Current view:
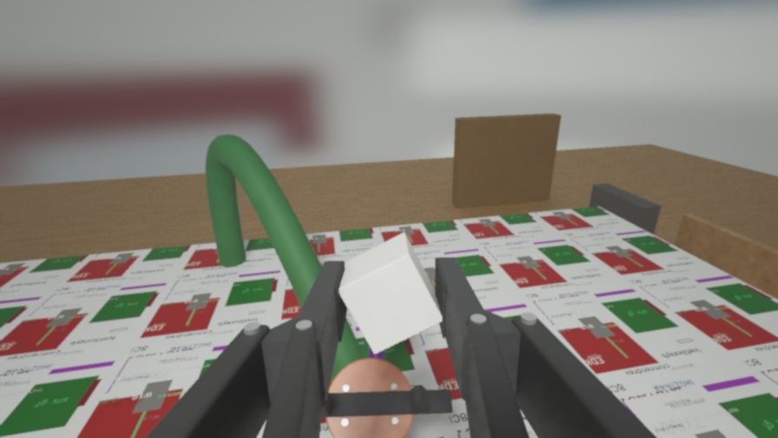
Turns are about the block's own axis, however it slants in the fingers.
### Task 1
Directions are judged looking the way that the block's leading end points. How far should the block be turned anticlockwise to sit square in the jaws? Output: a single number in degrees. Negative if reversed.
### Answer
-26
